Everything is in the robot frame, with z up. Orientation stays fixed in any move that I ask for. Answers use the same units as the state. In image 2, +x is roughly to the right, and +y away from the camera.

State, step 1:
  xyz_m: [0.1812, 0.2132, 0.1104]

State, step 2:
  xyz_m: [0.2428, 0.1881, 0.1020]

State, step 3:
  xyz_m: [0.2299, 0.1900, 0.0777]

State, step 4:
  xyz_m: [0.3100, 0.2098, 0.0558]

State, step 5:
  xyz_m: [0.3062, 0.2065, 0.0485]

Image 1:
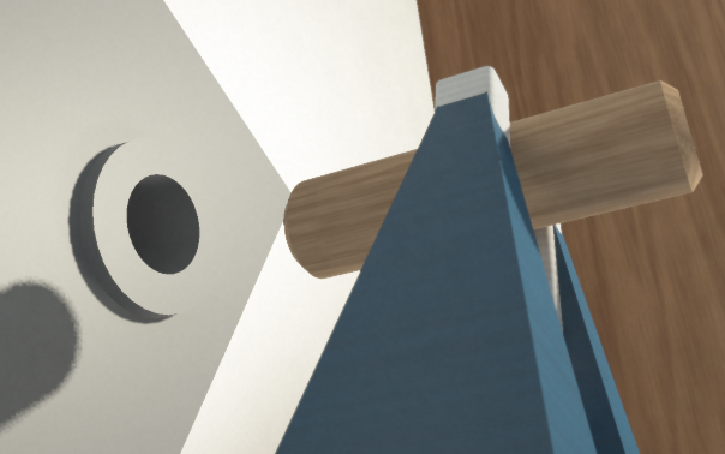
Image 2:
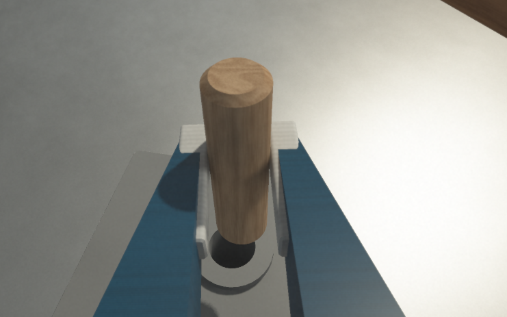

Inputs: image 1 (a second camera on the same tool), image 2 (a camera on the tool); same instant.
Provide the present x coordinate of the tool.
0.3062 m

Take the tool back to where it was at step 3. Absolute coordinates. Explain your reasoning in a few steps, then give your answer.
Now at [0.3062, 0.2065, 0.0485]
Move by [-0.0763, -0.0165, 0.0292]
x: 0.3062 - 0.0763 = 0.2299
y: 0.2065 - 0.0165 = 0.1900
z: 0.0485 + 0.0292 = 0.0777
Answer: [0.2299, 0.1900, 0.0777]

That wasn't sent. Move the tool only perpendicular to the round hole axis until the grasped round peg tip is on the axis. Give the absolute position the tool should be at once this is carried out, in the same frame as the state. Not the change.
[0.3021, 0.2126, 0.0485]
